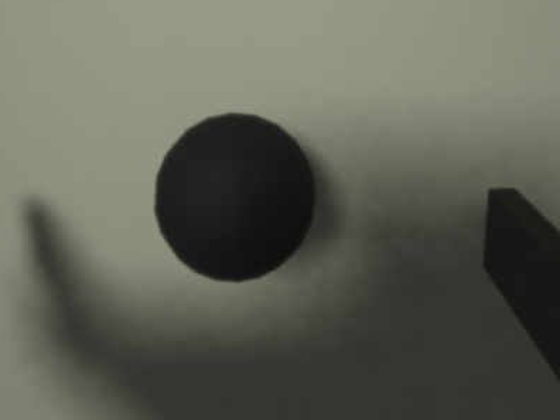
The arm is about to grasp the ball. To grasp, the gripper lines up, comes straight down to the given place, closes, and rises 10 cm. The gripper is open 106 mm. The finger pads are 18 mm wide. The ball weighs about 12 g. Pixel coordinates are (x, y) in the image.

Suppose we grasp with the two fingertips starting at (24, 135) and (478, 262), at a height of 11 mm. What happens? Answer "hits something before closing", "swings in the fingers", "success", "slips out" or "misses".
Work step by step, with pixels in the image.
Way in: clear.
The fingers overlap it by 23 mm from their tips.
Width at the pads: 32 mm
Once gripped, the pads press on it head-on.
Weight: about 12 g
Center of mass: (235, 193), 3 mm horizontally from the middle of where it's gripped
The pads can hold that.
Answer: success
